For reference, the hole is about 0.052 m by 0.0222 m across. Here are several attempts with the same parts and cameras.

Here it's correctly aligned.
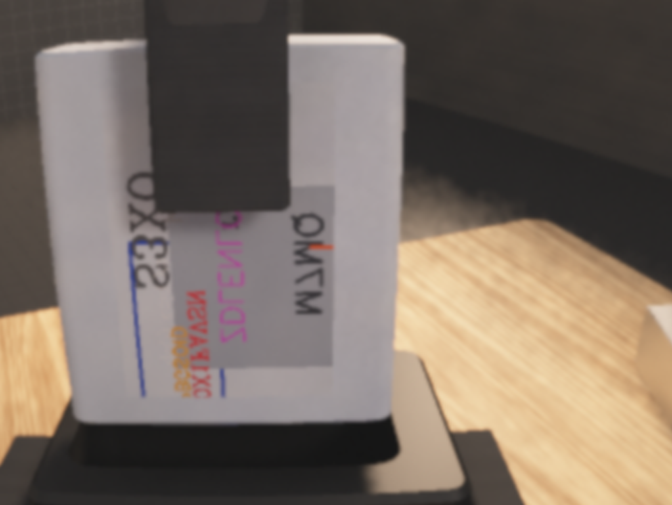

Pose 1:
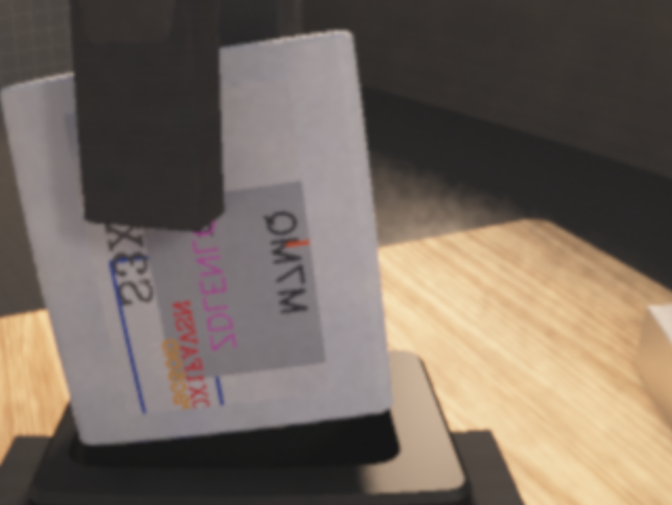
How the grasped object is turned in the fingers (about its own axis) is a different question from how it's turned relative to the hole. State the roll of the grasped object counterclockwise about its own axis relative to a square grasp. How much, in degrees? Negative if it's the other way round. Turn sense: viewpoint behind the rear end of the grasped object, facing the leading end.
18

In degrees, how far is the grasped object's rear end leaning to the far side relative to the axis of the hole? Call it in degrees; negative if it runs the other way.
3
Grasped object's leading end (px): x=236, y=404
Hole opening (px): x=234, y=428
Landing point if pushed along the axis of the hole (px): x=237, y=430

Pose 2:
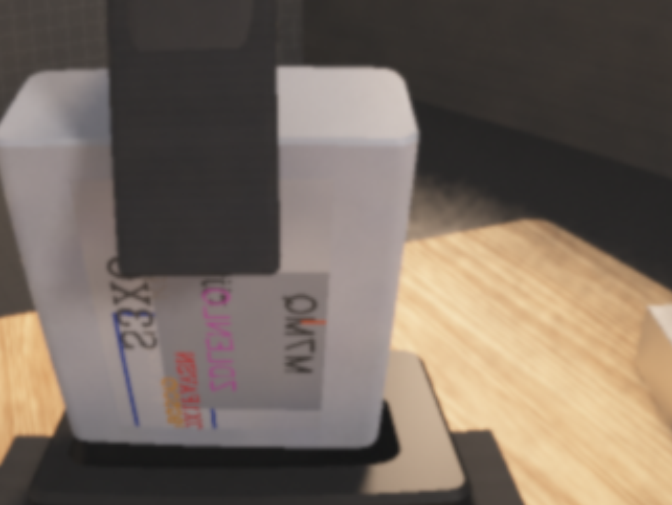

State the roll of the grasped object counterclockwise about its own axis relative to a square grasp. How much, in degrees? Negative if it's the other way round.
0

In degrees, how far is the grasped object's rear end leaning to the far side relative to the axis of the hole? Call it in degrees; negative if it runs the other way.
-20
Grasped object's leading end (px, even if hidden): x=225, y=402
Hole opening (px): x=234, y=428
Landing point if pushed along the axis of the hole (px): x=226, y=422
